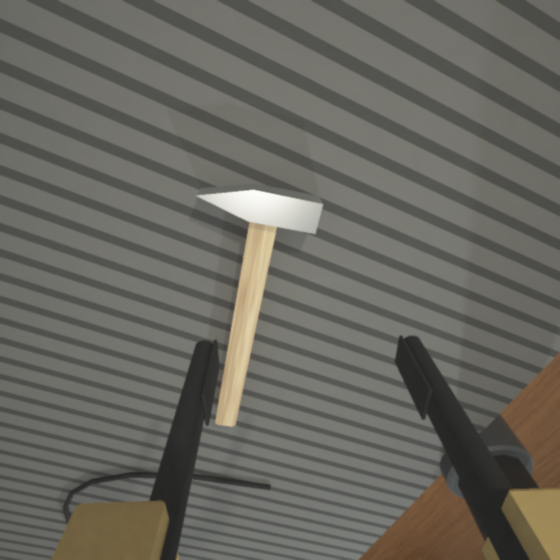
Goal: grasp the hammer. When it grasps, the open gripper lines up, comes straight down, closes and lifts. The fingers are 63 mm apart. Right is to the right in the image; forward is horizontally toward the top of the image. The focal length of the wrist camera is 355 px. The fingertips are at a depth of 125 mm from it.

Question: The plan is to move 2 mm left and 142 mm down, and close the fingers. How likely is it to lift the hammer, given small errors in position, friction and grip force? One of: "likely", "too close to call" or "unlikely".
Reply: likely
